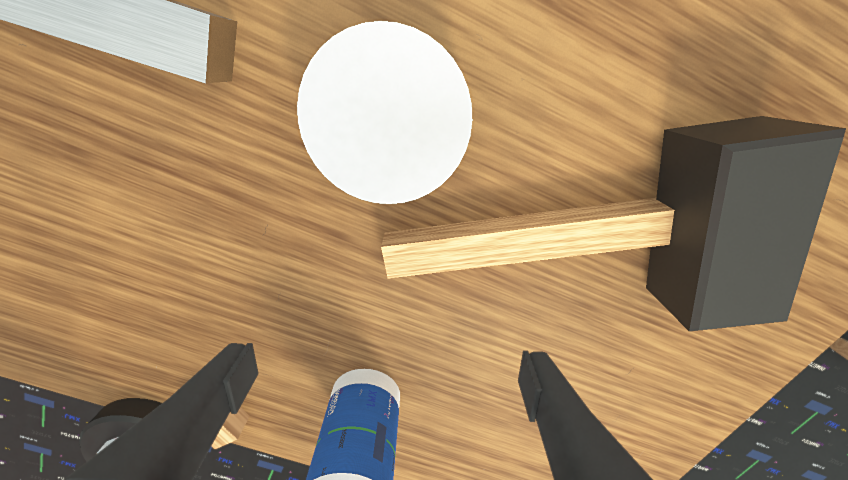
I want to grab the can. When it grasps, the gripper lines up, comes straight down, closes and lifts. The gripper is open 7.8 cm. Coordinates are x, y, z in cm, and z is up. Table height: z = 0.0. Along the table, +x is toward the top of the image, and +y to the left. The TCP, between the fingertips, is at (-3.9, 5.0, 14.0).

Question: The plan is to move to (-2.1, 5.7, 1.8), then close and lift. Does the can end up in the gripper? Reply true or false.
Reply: false

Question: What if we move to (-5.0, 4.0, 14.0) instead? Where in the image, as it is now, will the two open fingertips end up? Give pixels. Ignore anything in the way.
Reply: (293, 386) and (547, 393)

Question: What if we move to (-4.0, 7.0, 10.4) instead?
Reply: (243, 294) and (446, 300)

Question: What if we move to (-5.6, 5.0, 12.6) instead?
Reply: (282, 367) and (505, 373)

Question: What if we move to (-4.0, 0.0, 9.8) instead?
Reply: (424, 286) and (620, 291)

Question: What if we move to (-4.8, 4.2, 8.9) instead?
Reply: (326, 289) and (508, 294)

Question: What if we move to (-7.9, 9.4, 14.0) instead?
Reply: (148, 448) and (378, 454)

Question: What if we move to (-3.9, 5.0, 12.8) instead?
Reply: (271, 331) and (511, 338)

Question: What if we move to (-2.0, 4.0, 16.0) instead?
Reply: (246, 354) and (587, 363)
